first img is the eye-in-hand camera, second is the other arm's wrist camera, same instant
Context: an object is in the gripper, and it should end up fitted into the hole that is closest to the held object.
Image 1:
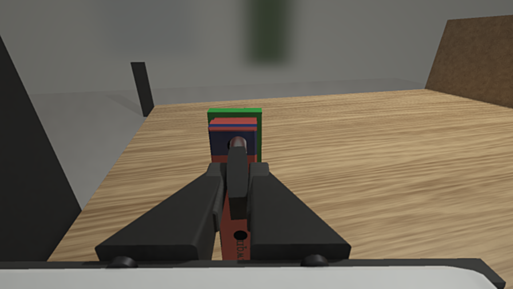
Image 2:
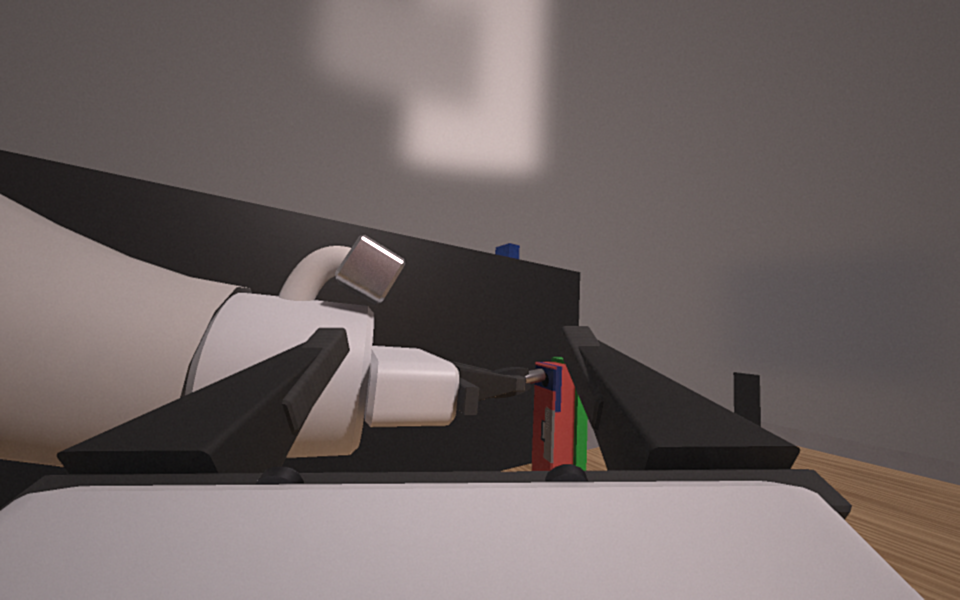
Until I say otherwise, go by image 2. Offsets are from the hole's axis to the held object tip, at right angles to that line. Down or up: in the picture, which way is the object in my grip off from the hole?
up
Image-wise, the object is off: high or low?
High
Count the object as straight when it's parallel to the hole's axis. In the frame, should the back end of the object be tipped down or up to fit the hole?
up
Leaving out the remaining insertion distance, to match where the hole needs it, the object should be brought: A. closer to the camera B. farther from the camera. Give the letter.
B
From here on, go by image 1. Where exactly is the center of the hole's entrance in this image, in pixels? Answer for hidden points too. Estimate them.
(236, 145)
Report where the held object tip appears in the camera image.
(238, 142)
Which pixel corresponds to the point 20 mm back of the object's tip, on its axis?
(238, 171)
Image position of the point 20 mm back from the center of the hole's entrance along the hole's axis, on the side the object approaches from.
(232, 167)
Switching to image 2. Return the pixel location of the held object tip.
(541, 374)
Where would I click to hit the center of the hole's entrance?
(544, 379)
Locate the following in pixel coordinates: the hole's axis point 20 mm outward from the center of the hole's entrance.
(516, 380)
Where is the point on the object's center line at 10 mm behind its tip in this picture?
(528, 377)
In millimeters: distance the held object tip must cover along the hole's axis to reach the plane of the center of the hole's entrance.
3.3 mm
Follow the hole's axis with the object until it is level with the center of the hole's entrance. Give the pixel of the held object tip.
(546, 374)
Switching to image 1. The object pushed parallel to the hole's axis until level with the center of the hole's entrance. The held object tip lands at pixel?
(238, 139)
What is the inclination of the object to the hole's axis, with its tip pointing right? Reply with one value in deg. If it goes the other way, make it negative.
-5.4
